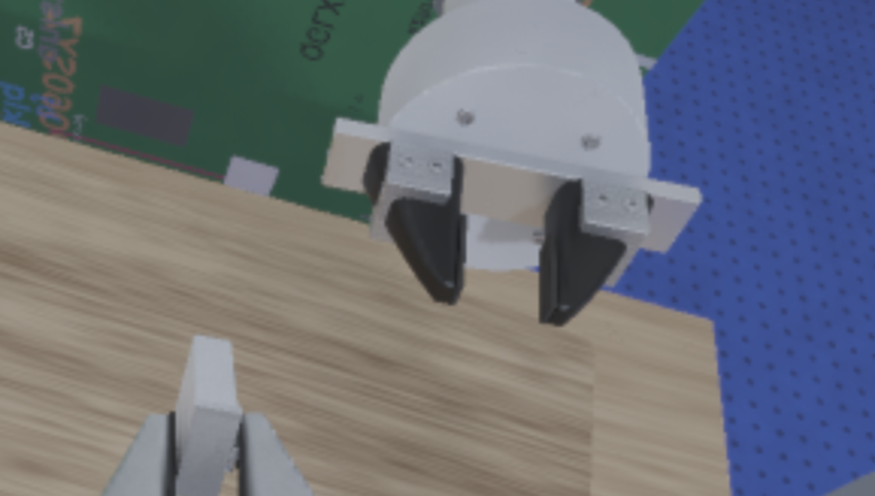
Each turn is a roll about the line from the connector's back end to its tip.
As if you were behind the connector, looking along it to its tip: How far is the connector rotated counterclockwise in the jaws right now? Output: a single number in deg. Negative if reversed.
-14
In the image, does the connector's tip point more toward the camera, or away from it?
away
